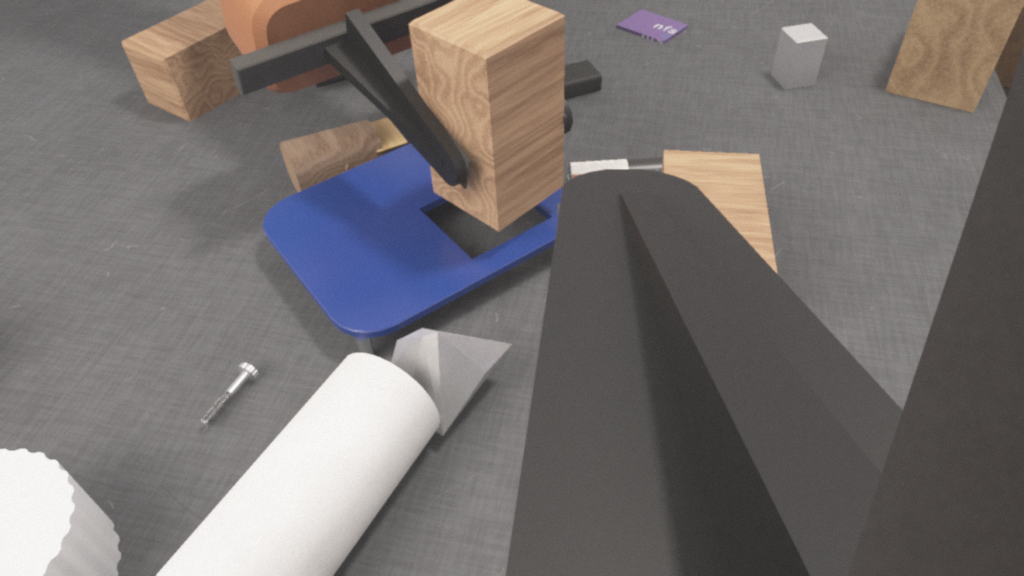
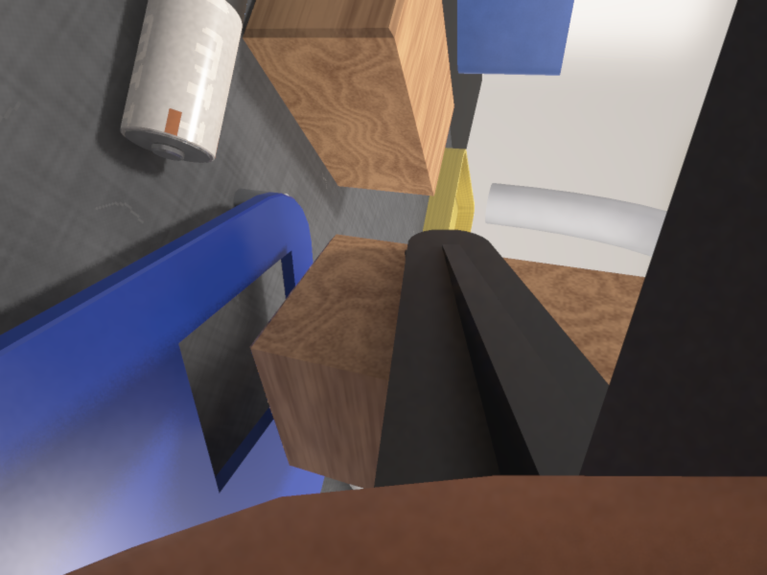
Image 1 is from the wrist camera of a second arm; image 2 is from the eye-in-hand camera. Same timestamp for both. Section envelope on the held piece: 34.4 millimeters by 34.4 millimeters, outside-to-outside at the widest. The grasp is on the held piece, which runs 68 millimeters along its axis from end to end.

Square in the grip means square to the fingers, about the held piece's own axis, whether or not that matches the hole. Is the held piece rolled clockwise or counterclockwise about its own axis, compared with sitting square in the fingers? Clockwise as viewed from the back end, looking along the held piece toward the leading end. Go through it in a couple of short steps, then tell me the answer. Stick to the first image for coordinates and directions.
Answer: Across its leading end, its midline runs from (468, 212) to (527, 171)
Square in the fingers, that would run from (463, 208) to (532, 174)
So it's rolled about 10° counterclockwise
So: counterclockwise

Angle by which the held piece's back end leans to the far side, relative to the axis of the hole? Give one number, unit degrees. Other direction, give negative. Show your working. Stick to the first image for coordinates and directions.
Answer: If it were straight, the held piece would be seen about 52° from end-on
It's seen about 52° from end-on
Its back end leans 52 - 52 = 0°
So: 0

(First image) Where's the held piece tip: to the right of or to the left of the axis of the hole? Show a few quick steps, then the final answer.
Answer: Leading end at (498, 191), hole at (484, 212)
Gap along the axis ≈ 10.4 mm
Pushed straight in, it lands at (500, 212)
Its miss has a component of 15.3 px right
Scale that way ≈ 2.59 px/mm
Offset = 15.3 / 2.59 = 5.9 mm
So: right

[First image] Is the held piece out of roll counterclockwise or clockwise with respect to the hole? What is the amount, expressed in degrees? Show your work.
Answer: Across its leading end, its midline runs from (468, 212) to (527, 171)
Matched to the hole, that would run from (463, 208) to (532, 174)
So it's rolled about 10° counterclockwise
So: counterclockwise, 10 degrees

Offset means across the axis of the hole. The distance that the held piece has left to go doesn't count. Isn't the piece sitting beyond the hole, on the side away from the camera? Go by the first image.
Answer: No

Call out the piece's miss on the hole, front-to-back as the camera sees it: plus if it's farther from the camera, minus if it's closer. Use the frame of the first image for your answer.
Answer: -0.7 mm

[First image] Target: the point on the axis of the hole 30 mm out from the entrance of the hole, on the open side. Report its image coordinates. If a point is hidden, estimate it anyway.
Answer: (479, 148)

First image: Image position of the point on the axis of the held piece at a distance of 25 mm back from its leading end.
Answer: (494, 135)

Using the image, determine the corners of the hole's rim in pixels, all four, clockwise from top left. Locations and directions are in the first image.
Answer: (418, 208), (496, 171), (552, 217), (472, 259)

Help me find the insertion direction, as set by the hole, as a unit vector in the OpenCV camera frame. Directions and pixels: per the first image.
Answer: [0.05, 0.70, 0.71]

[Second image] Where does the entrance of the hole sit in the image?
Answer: (257, 364)

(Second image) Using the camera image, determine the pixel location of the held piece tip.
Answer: (308, 346)

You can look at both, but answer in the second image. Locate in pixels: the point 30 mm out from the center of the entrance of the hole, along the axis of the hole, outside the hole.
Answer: (391, 396)

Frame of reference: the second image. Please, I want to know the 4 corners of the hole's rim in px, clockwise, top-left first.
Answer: (178, 343), (291, 250), (304, 376), (219, 493)

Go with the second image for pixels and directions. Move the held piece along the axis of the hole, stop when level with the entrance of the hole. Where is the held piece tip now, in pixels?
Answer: (264, 336)
